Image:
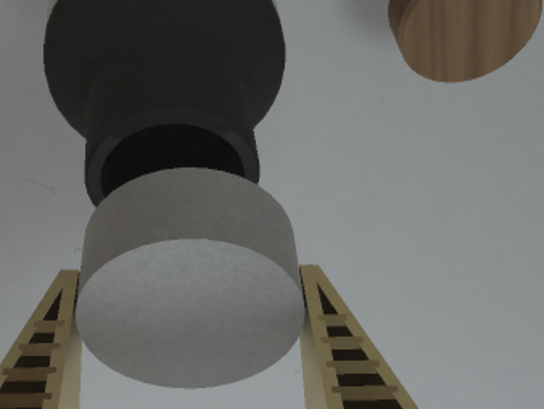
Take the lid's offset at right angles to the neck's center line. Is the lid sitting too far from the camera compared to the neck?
Yes

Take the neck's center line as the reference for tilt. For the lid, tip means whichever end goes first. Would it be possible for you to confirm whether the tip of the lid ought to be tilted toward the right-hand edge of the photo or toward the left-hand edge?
It ought to be tilted toward the left-hand edge.

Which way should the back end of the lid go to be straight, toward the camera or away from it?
Away from the camera, by 3°.

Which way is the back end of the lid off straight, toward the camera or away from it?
Toward the camera, by 3°.

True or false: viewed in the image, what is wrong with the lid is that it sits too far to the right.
True
